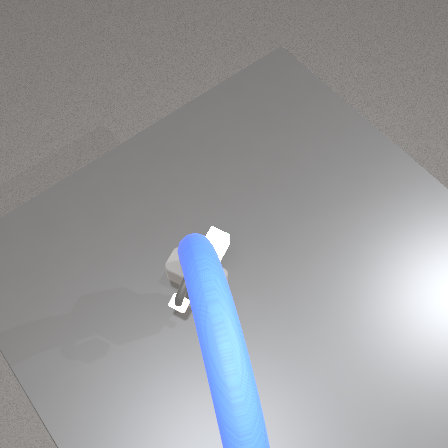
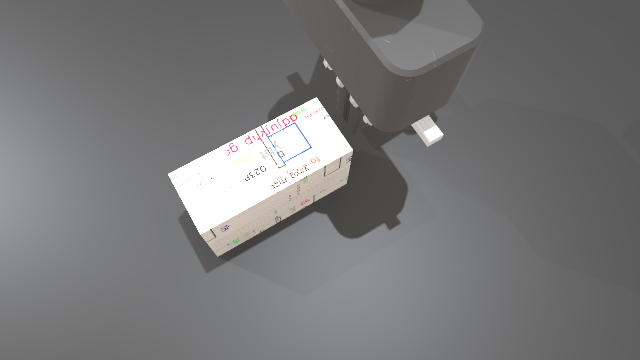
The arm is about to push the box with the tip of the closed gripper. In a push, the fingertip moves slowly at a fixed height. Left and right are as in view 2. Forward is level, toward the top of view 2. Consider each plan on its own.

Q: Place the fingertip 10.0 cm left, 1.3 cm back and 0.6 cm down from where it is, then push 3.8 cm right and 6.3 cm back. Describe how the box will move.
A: It slides, and turns counterclockwise by about 60° (seen from above).

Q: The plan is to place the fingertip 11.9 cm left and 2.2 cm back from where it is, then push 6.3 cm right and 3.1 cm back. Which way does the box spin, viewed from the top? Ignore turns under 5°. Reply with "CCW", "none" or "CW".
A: CCW
